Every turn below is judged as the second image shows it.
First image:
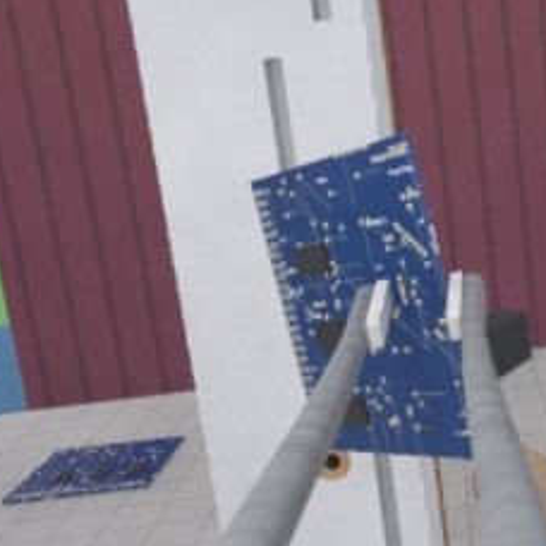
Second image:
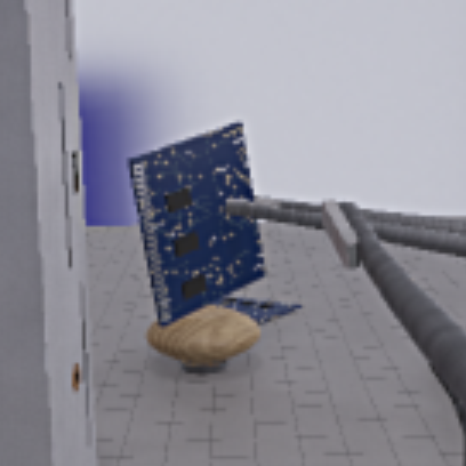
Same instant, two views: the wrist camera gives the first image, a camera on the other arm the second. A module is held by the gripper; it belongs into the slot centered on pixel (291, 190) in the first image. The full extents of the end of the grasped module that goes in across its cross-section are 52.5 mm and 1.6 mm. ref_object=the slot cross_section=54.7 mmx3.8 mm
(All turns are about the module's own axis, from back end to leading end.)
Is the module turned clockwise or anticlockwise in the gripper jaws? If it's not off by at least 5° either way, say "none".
Clockwise
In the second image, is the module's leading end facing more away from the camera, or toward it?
Toward
